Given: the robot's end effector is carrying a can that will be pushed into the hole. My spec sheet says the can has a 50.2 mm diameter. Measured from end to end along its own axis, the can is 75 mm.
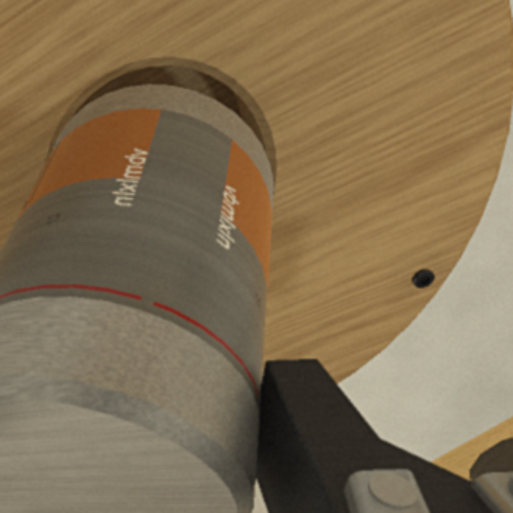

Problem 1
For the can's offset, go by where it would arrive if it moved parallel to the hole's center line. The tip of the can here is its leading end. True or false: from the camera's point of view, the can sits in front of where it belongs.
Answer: True

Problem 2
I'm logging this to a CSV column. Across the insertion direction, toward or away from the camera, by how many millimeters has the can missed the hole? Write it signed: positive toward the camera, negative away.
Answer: 1.9

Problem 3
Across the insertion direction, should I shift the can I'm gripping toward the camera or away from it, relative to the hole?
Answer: I should shift it away from the camera.

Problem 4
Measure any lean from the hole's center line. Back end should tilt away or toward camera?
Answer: toward

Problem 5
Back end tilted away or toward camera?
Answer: away

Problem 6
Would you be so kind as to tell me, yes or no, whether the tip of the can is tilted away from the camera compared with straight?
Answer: No

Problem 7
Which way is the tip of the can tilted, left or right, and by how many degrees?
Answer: Right, 14 degrees

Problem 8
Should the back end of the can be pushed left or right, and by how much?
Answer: Right, 14°

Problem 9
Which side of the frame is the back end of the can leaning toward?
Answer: Left
